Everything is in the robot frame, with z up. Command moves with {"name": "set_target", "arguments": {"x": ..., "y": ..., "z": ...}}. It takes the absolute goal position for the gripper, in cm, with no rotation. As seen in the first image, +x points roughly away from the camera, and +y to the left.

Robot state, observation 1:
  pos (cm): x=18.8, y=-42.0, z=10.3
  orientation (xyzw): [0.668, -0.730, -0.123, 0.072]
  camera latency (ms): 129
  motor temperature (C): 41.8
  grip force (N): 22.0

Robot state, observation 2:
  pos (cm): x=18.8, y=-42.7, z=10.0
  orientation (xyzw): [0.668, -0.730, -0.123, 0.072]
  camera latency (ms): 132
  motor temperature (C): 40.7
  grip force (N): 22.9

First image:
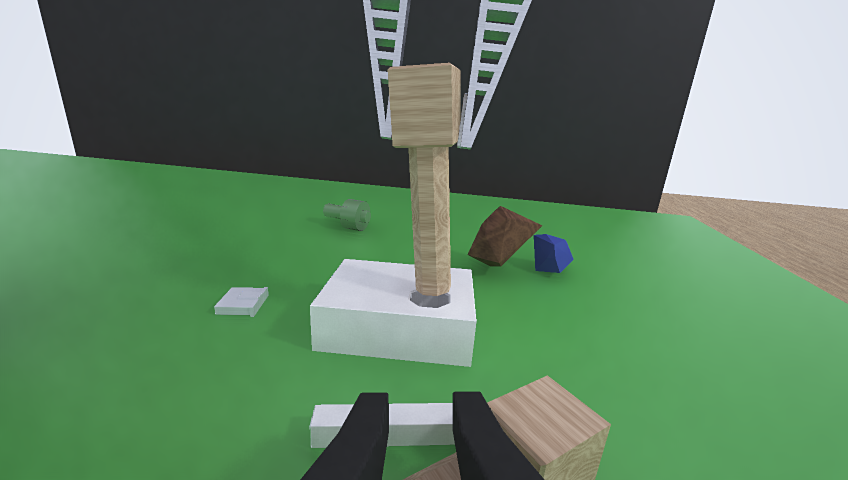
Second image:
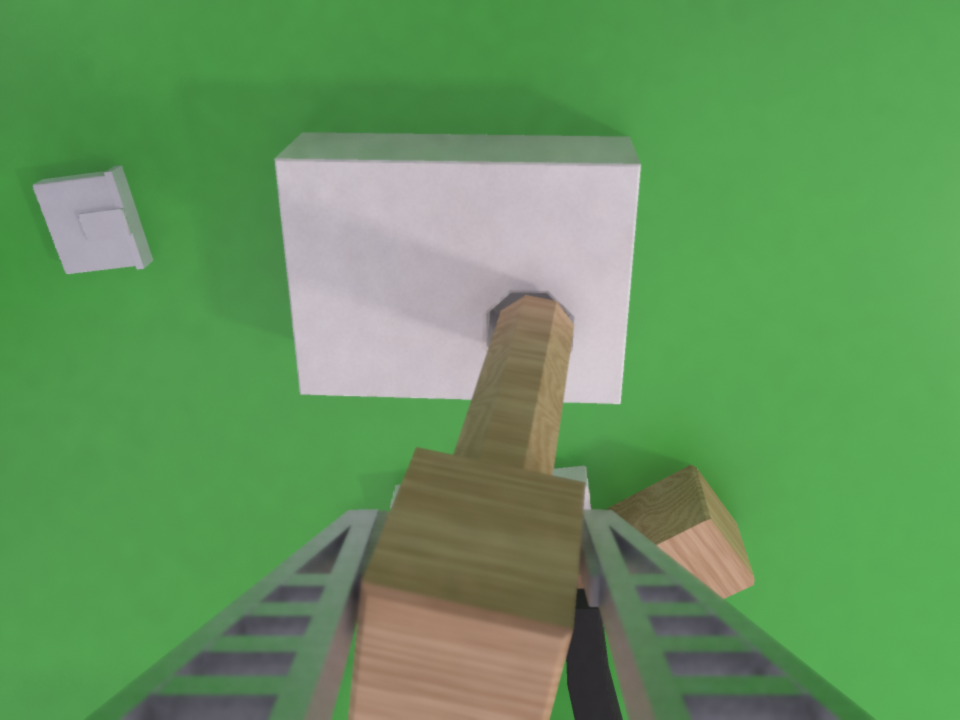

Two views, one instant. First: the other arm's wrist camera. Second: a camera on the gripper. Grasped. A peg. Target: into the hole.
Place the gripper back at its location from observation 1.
{"name": "set_target", "arguments": {"x": 18.8, "y": -42.0, "z": 10.3}}

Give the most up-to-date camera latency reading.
132 ms

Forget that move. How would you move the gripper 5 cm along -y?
{"name": "set_target", "arguments": {"x": 18.8, "y": -47.7, "z": 10.0}}

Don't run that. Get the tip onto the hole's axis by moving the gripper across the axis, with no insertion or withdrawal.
{"name": "set_target", "arguments": {"x": 18.6, "y": -42.5, "z": 10.0}}
